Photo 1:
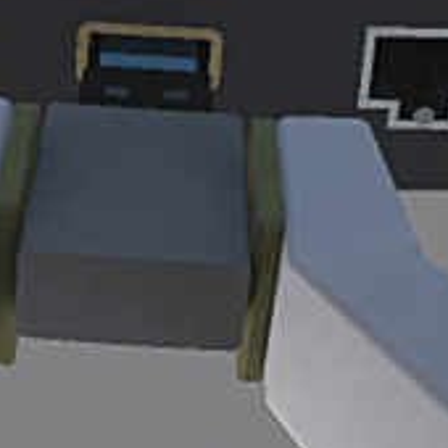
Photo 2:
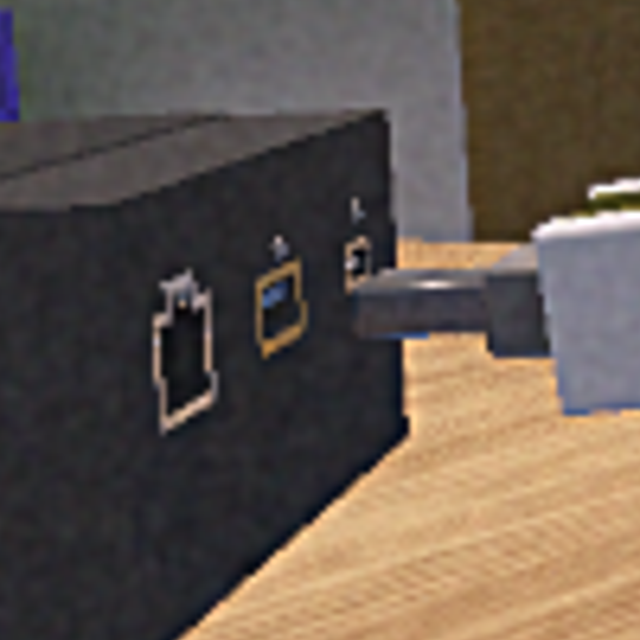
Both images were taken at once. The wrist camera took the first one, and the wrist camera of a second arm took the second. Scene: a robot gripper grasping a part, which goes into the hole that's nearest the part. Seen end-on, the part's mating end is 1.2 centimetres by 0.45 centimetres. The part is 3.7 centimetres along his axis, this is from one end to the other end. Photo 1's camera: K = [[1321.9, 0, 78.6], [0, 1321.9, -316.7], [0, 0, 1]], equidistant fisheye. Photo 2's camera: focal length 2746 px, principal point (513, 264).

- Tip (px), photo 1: (146, 90)
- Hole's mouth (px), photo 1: (148, 57)
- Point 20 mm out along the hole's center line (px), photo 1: (142, 147)
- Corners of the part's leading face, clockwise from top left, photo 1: (83, 64), (212, 72), (208, 115), (81, 107)
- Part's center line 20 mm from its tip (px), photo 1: (139, 191)
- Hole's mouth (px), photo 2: (280, 306)
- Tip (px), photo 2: (369, 303)
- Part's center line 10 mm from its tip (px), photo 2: (480, 300)
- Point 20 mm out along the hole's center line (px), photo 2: (501, 299)
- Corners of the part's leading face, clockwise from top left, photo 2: (350, 288), (383, 269), (386, 318), (354, 340)
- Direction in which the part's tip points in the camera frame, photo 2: [-0.98, 0.03, 0.19]
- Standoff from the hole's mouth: 8.1 mm
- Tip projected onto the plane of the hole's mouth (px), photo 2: (280, 306)
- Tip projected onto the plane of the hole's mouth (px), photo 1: (148, 56)
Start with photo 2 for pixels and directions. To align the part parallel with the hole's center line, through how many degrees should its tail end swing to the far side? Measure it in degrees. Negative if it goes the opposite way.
0
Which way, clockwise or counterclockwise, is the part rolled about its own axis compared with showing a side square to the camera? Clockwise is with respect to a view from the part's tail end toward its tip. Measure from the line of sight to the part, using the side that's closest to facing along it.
Counterclockwise
